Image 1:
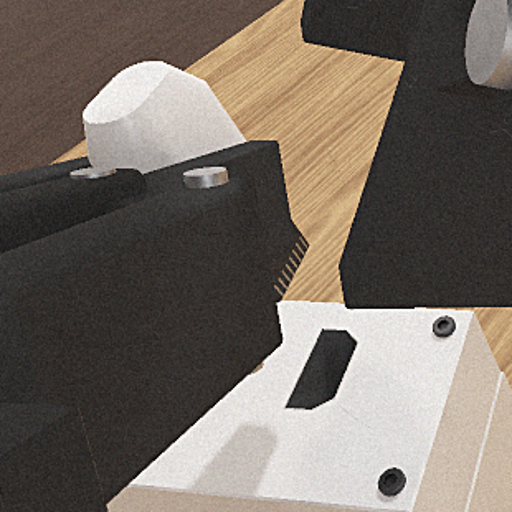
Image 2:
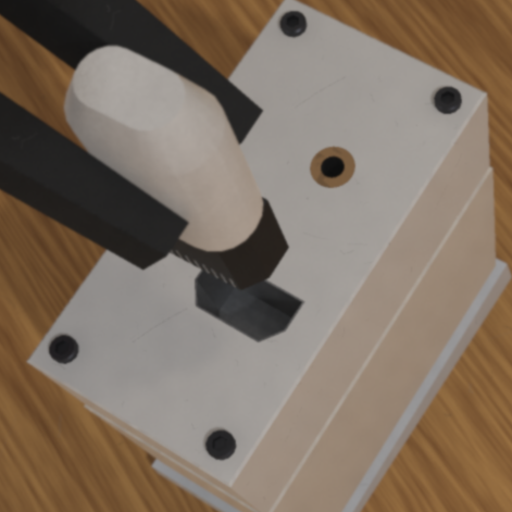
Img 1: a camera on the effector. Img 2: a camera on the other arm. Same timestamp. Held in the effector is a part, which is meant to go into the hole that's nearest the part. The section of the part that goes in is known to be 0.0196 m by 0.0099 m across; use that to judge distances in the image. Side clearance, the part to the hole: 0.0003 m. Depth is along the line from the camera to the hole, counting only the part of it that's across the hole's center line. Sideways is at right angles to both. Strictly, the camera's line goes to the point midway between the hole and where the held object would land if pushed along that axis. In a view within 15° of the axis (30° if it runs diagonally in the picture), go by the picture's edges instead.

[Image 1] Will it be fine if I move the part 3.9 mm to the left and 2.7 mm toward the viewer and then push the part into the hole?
Yes. It's already straight, so go ahead.
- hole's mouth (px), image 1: (325, 368)
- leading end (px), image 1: (273, 272)
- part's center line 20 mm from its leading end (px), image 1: (221, 206)
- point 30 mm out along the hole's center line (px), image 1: (264, 294)
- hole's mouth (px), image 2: (243, 300)
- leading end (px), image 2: (221, 246)
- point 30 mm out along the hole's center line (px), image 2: (200, 234)
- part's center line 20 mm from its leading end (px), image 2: (188, 189)
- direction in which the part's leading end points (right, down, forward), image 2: [0.09, 0.30, 0.95]
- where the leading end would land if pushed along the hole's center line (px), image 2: (262, 313)
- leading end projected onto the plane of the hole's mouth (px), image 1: (334, 350)
